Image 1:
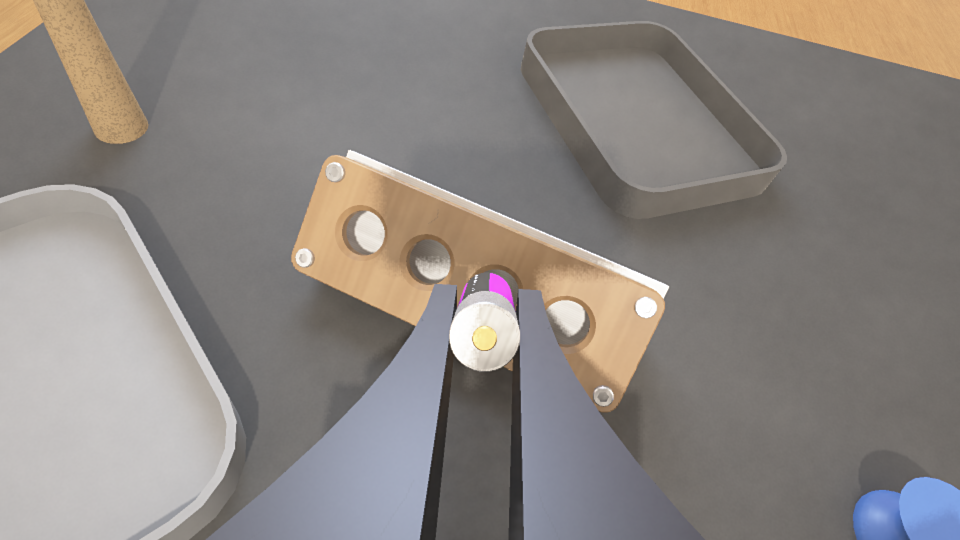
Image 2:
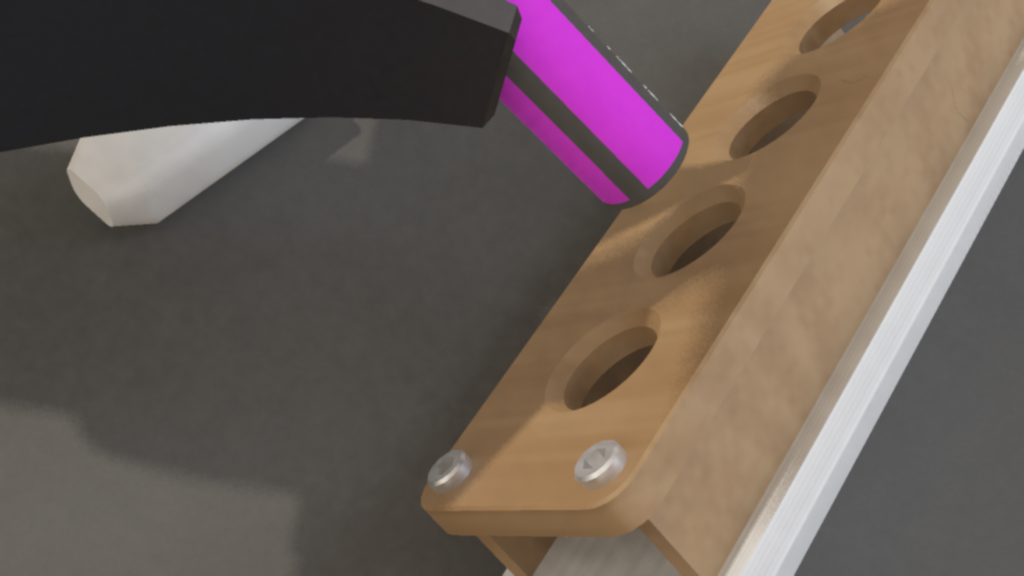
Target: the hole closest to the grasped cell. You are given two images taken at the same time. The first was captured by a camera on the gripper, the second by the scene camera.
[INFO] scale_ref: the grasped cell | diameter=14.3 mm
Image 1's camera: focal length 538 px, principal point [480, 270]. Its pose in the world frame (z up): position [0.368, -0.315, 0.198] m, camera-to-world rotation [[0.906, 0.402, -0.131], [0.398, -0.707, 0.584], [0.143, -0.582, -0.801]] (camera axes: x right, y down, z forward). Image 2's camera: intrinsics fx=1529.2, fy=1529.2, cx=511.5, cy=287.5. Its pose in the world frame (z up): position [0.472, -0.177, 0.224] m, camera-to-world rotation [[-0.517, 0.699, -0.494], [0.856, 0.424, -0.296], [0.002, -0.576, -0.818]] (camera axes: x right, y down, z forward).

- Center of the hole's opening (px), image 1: [494, 293]
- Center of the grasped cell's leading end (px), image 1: [487, 296]
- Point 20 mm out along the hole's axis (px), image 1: [483, 304]
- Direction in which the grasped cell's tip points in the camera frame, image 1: [0.02, -0.12, 0.99]
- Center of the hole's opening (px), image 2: [688, 230]
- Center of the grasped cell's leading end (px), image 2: [646, 168]
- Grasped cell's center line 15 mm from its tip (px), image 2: [574, 94]
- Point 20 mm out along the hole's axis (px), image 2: [599, 119]
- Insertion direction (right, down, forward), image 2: [0.61, 0.70, 0.35]
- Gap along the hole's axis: 10.6 mm
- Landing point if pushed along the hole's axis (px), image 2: [692, 226]
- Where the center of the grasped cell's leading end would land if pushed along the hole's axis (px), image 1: [493, 291]
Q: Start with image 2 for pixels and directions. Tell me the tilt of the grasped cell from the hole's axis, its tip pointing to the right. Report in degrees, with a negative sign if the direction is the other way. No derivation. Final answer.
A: 4.9
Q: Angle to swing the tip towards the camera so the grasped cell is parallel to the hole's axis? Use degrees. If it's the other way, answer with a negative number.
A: 8.1
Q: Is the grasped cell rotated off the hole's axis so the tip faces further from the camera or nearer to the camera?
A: Further
